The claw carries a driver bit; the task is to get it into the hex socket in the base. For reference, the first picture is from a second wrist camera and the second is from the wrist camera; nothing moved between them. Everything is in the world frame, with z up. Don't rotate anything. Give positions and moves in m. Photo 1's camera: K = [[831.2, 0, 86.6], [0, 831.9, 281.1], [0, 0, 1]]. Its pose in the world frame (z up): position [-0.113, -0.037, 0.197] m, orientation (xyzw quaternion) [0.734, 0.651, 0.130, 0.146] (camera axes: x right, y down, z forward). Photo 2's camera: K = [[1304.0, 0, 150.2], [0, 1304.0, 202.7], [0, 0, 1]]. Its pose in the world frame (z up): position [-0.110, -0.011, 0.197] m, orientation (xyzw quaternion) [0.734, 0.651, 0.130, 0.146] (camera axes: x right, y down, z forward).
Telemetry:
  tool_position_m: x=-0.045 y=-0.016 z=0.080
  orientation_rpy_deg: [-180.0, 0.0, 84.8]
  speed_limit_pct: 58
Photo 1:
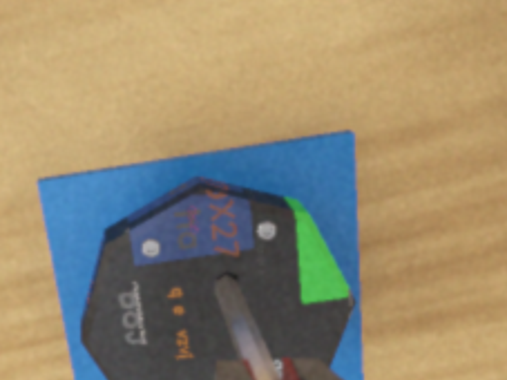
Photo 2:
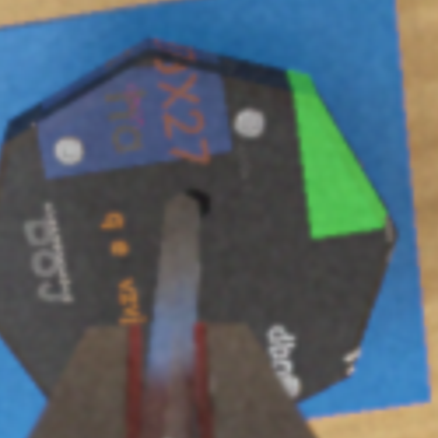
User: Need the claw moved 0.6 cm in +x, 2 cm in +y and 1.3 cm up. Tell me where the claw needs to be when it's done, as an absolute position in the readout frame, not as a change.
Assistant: x=-0.039 y=0.004 z=0.093
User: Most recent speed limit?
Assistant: 58%
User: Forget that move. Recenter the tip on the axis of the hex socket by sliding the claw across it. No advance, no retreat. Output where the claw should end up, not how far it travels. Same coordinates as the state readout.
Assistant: x=-0.042 y=-0.014 z=0.080
